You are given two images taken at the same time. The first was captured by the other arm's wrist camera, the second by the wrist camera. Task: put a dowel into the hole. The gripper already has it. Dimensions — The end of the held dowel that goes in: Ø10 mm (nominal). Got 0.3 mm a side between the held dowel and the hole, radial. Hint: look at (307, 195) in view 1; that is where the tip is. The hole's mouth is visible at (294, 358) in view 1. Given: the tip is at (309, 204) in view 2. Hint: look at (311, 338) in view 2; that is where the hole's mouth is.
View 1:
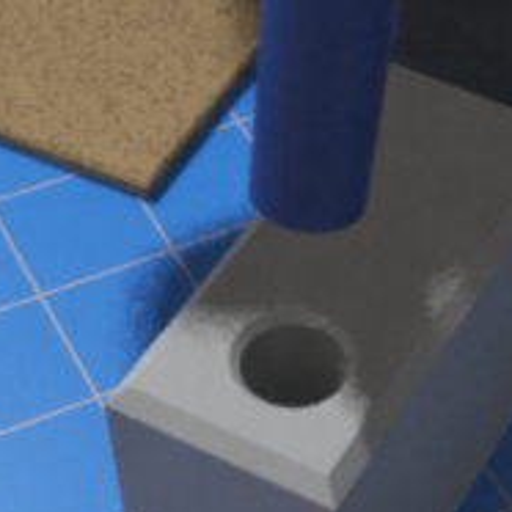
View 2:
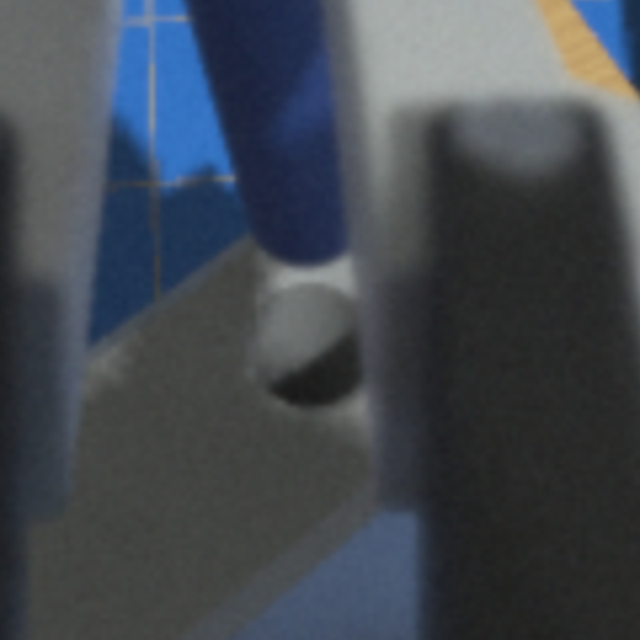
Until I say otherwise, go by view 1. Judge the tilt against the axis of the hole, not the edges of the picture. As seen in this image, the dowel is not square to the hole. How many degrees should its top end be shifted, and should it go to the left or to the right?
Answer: 5 degrees, to the left

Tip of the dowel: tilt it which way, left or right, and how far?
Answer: 5° to the right

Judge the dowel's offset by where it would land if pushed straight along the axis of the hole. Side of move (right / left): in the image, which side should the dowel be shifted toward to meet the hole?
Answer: Left

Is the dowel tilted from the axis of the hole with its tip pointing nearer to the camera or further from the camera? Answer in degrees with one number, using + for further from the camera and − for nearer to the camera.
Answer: -7

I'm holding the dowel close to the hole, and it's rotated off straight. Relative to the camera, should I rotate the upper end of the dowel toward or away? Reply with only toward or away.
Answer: toward
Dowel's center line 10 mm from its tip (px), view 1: (320, 84)
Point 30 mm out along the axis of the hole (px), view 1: (296, 93)
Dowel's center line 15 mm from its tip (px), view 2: (288, 115)
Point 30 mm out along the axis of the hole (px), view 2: (322, 151)
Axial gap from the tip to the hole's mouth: 2.05 cm
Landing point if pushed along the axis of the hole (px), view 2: (302, 327)
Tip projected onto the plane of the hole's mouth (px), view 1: (304, 363)
